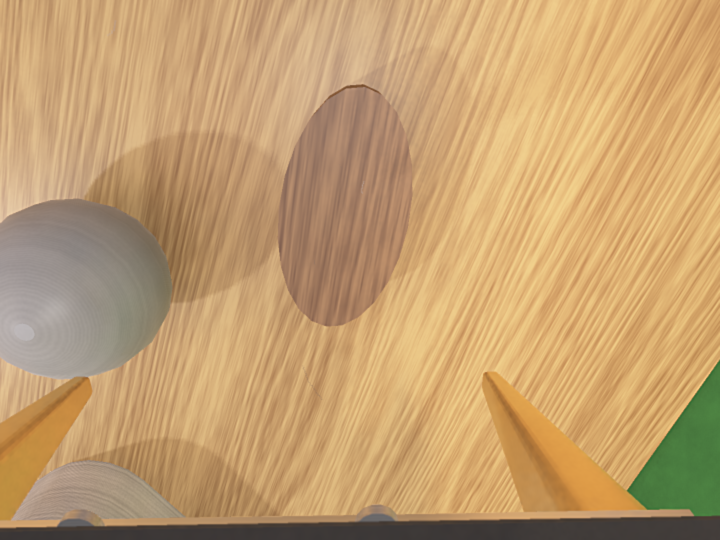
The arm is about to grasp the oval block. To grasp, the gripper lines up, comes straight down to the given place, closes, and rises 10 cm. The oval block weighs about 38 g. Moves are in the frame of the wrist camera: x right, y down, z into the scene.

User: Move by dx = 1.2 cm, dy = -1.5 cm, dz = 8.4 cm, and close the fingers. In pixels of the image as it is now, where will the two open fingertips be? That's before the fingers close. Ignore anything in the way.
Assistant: (238, 296) and (460, 294)

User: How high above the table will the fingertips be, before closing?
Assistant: 0.7 cm

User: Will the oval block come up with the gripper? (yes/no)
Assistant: no

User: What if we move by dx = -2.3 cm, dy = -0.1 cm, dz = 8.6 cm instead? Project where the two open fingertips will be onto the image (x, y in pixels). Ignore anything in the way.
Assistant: (150, 333) and (371, 330)

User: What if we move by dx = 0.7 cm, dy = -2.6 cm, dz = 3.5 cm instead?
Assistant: (180, 268) and (478, 265)

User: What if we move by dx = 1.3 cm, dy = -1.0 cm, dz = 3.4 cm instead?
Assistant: (200, 322) and (498, 319)

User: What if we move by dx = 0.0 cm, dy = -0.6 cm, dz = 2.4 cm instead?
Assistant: (138, 340) and (460, 337)
